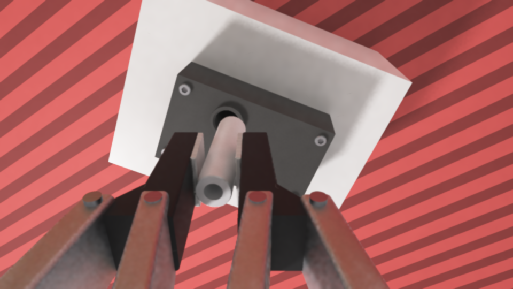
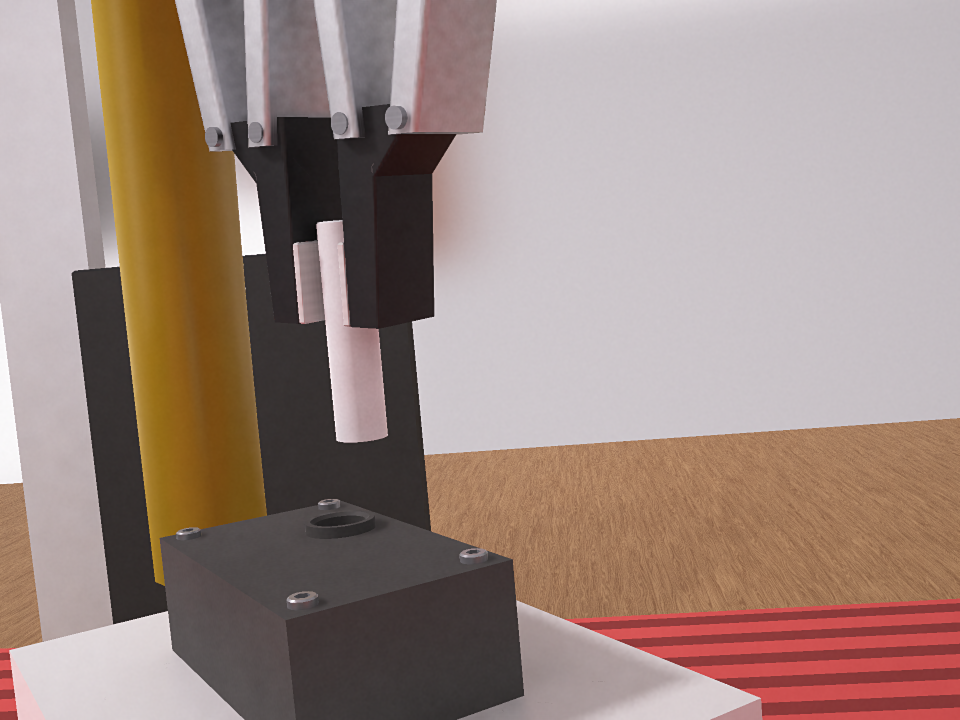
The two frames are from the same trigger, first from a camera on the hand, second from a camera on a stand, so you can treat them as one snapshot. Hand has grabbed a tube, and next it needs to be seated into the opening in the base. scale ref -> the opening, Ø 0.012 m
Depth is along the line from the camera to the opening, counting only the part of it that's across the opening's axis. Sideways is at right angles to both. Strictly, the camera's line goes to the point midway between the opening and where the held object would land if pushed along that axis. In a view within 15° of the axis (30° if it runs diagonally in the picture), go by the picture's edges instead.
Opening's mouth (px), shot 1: (226, 122)
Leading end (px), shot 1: (232, 129)
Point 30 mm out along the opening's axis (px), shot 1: (215, 149)
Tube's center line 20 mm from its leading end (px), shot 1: (225, 149)
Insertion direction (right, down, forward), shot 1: [0.08, -0.43, 0.90]
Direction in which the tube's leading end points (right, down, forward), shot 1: [0.06, -0.44, 0.90]
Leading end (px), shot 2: (362, 437)
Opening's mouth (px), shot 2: (339, 518)
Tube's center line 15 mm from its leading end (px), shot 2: (356, 372)
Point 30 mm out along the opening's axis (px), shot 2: (327, 390)
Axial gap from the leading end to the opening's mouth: 18.5 mm
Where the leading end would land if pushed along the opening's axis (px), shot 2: (369, 515)
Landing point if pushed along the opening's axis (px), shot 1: (237, 114)

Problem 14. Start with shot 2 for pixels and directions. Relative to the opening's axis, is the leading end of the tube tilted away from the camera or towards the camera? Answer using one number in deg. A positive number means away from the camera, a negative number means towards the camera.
1

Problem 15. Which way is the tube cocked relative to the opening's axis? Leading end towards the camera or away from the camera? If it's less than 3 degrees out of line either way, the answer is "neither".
neither

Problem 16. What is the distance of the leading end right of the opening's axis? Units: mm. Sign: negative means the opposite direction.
6.9
